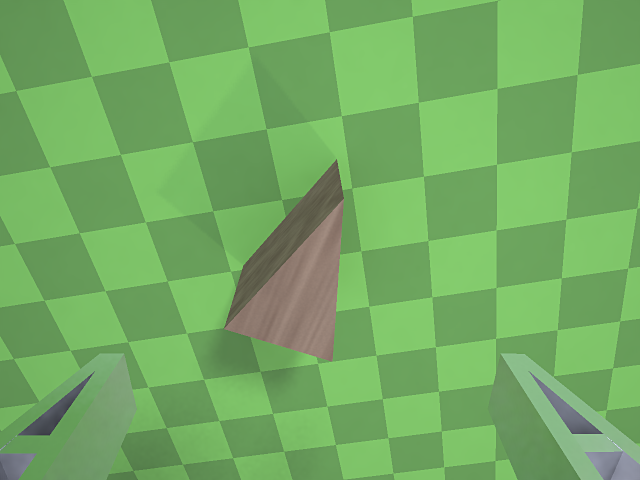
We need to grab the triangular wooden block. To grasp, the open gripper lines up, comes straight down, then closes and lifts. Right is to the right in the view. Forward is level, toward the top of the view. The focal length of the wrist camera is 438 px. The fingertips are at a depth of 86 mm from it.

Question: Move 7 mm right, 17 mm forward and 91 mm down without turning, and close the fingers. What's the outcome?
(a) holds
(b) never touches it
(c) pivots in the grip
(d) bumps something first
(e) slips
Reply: a

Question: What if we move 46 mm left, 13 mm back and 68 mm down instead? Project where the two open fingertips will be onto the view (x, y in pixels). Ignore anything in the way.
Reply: (79, 271) and (284, 272)

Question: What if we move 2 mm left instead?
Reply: (120, 382) and (483, 382)

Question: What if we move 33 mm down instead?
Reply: (178, 292) and (448, 293)

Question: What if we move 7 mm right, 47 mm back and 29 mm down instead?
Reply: (218, 433) and (454, 433)
